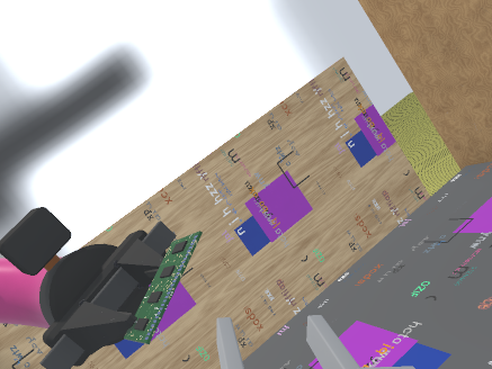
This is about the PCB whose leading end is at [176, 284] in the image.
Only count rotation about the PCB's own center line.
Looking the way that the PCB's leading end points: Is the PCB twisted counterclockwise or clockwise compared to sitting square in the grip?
clockwise
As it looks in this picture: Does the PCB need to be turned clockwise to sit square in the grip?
yes
